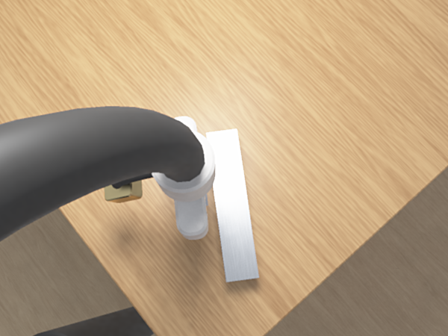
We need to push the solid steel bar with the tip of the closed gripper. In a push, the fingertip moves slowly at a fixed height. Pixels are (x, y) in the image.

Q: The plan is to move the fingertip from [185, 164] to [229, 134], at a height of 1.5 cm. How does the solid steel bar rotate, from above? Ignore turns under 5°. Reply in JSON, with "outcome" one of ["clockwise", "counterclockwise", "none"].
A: {"outcome": "clockwise"}
